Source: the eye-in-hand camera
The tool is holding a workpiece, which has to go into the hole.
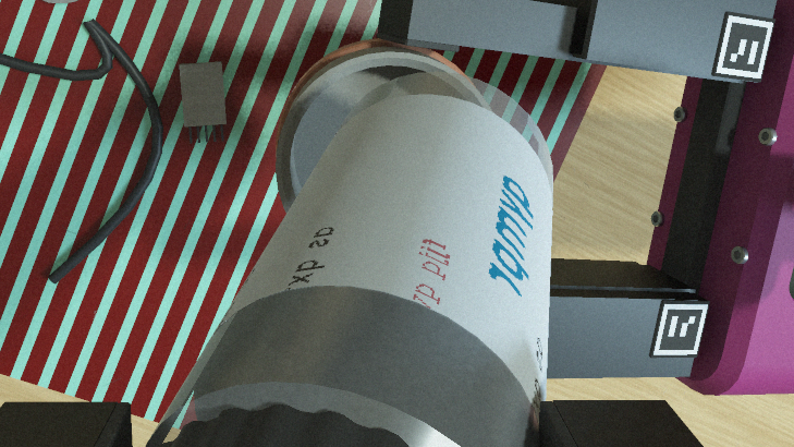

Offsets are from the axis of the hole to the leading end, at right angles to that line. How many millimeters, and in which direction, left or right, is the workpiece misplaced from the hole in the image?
9.0 mm, right
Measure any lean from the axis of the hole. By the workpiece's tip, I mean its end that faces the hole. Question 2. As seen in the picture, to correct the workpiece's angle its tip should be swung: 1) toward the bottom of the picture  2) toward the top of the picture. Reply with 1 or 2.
1
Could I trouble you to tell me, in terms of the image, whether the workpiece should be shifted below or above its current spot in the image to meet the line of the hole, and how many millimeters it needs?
Below, 3.5 mm
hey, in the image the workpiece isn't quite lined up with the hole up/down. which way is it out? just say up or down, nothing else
up
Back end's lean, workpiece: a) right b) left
b
